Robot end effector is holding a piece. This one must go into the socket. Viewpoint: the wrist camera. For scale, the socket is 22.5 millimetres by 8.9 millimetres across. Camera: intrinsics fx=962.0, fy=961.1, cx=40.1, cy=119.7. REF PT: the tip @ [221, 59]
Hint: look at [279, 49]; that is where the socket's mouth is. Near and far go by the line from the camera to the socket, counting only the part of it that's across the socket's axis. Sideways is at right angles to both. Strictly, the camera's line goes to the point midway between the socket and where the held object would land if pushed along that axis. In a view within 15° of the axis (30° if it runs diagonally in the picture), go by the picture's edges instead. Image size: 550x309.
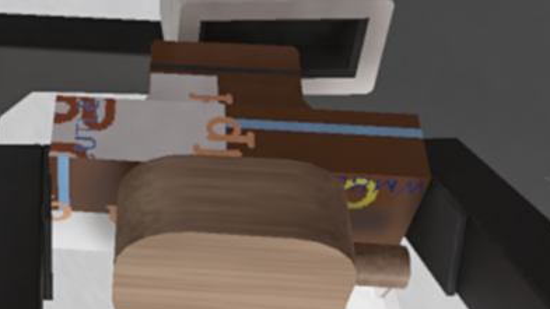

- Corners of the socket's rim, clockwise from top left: [206, 26], [361, 23], [350, 72], [201, 75]
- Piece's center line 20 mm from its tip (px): [225, 166]
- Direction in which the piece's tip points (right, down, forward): [0.10, -0.76, 0.64]
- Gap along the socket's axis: 2 mm
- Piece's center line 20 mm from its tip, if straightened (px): [243, 148]
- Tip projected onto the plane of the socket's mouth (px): [219, 53]
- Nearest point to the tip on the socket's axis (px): [282, 56]

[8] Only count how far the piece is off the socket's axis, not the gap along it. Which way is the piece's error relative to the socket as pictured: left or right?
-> Left

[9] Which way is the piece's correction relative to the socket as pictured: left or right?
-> Right

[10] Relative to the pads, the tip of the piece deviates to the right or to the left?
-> Right

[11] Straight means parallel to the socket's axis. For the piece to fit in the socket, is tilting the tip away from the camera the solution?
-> Yes

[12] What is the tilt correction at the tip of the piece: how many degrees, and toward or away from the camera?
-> 8° away from the camera

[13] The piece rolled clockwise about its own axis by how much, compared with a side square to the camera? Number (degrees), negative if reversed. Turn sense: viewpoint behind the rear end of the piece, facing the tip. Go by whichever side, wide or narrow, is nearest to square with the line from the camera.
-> 8

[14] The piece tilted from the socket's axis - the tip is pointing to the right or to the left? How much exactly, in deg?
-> 9° right

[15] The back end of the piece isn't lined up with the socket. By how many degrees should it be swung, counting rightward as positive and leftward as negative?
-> +9°

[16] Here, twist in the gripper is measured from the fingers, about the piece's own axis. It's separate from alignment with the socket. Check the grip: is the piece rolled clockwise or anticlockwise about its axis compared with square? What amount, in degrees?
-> 1° anticlockwise
